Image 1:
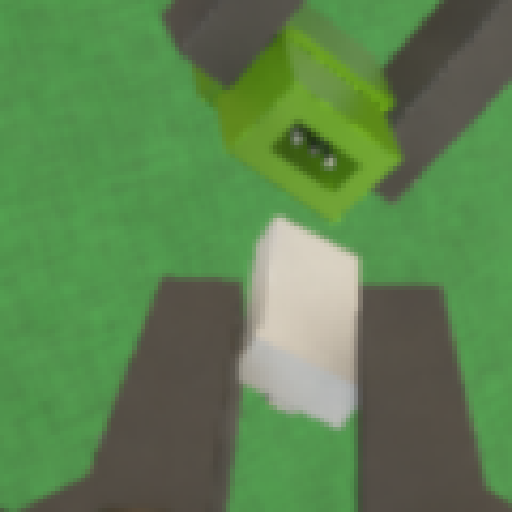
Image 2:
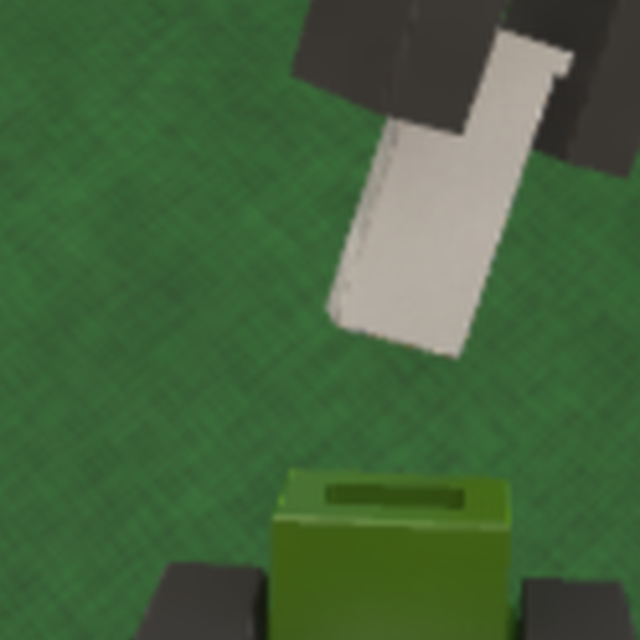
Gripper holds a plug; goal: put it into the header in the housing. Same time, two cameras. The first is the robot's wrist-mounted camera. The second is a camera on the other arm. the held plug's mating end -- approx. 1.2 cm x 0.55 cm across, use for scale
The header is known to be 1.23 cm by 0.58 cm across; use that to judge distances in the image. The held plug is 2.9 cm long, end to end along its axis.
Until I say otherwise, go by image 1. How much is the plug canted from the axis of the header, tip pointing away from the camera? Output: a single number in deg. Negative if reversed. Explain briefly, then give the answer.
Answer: Tip at x=307, y=252
20 mm back along its center line: x=301, y=339
If it were straight, that would be at x=339, y=362
The difference has a component of 27.9 px toward the camera
At about 6.09 px/mm, that's 27.9 / 6.09 = 4.6 mm
Its tail end leans asin(4.6 / 20) = 13° that way, so its tip points away from the camera
=> 13
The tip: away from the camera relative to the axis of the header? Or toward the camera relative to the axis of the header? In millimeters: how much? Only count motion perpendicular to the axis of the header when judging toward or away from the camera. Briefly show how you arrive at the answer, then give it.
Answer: Image 1: tip at x=307, y=252, header at x=316, y=157
Image 2: tip at x=391, y=334, header at x=394, y=495
Let g be the gap along the axis, d the offset away from image 1's camera, and s the offset to the right in image 1
s ≈ -4.6 mm
In image 1 it looks 11.2 mm out along the axis: 0.61 g + 0.79 d + 0.02 s = 11.2
In image 2 it looks 14.4 mm out along the axis: 0.95 g + 0.18 d - 0.26 s = 14.4
Solving: g = 13.1 mm, d = 4.2 mm
=> away, 4.2 mm
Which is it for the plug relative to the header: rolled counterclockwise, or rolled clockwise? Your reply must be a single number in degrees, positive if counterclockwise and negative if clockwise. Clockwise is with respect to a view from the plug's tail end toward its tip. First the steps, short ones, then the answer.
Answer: Across its tip, its midline runs from x=266, y=230 to x=348, y=273
Matched to the header, that would run from x=272, y=223 to x=341, y=281
So it's rolled about 13° counterclockwise
=> 13
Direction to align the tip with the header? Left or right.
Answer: right
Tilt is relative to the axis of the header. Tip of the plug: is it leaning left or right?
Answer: Right.
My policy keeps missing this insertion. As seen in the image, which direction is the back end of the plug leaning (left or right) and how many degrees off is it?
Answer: Left, 9 degrees
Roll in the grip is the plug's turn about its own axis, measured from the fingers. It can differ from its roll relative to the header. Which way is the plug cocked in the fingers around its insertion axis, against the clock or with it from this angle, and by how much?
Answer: With the clock, 30°
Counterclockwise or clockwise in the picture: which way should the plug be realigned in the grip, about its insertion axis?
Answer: counterclockwise
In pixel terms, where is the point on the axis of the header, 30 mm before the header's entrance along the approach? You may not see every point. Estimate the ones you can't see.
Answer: x=364, y=308
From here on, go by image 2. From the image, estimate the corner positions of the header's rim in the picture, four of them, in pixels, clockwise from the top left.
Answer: x=327, y=482, x=464, y=488, x=464, y=509, x=322, y=503
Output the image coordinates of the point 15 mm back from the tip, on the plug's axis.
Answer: x=443, y=176
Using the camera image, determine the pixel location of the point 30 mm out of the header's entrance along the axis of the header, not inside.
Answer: x=405, y=154
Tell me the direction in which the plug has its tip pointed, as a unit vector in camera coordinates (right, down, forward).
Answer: [-0.32, 0.94, 0.09]
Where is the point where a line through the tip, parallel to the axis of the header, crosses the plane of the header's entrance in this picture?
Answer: x=387, y=474
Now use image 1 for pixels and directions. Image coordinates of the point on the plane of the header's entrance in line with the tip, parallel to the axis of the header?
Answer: x=290, y=190
